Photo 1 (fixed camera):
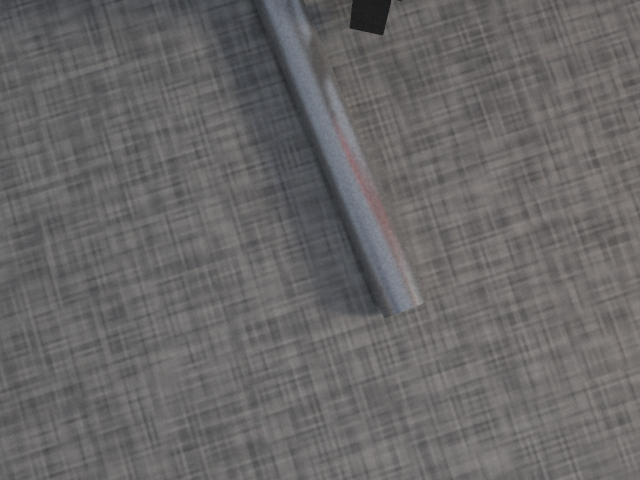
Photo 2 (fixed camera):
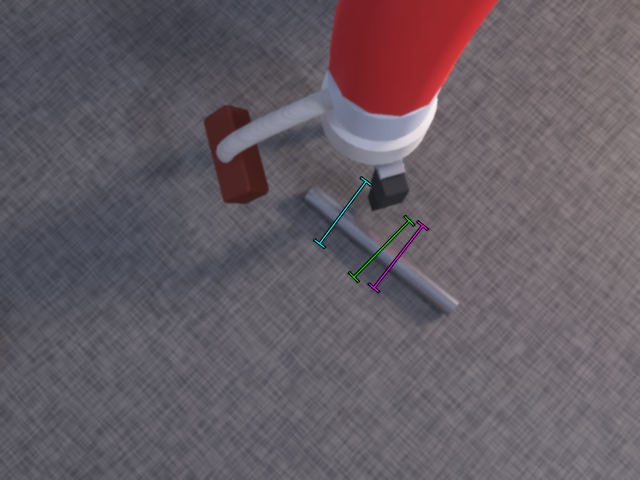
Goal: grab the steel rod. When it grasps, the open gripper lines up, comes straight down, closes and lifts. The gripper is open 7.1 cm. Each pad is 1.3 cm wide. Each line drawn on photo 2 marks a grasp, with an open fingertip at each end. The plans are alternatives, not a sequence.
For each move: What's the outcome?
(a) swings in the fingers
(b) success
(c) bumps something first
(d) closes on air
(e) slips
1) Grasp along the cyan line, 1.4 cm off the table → e
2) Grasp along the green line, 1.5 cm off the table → e
